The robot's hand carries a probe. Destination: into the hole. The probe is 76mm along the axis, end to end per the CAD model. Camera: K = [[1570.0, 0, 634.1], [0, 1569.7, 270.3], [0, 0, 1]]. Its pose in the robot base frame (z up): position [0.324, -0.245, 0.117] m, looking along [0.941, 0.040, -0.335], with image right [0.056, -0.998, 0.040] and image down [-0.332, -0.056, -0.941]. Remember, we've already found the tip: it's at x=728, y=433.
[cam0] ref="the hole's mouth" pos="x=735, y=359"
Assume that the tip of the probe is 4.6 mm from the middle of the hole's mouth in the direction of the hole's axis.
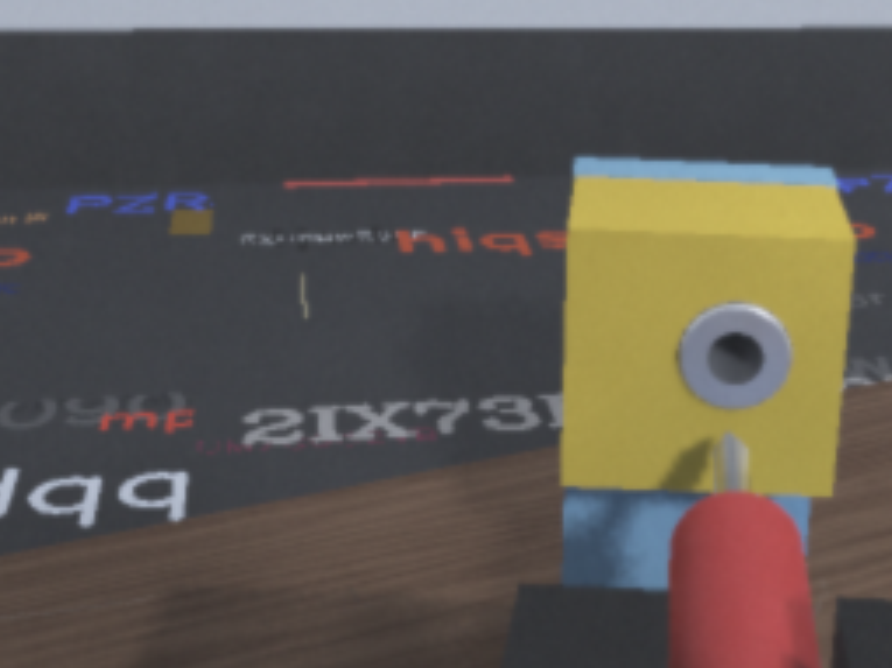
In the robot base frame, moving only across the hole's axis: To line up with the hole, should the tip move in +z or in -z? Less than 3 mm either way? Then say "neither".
+z
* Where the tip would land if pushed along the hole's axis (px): x=726, y=415

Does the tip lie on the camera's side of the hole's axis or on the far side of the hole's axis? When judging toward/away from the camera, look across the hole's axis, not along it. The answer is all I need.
Far side

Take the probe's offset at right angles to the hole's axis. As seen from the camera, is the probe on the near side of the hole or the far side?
far

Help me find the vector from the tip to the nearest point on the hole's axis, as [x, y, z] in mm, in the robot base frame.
[0.0, -0.6, 6.7]

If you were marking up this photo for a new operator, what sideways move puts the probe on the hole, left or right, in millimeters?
Right, 2 mm

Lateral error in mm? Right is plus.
-2 mm
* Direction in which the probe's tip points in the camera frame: [0.03, -0.29, 0.96]
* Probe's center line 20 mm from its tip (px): x=733, y=515

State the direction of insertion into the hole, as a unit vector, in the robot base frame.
[1.00, 0.05, 0.00]

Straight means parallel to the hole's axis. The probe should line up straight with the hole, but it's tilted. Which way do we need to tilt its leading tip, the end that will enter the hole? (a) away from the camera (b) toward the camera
b

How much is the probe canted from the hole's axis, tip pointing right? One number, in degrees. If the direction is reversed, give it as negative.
1.1
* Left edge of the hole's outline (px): x=707, y=362
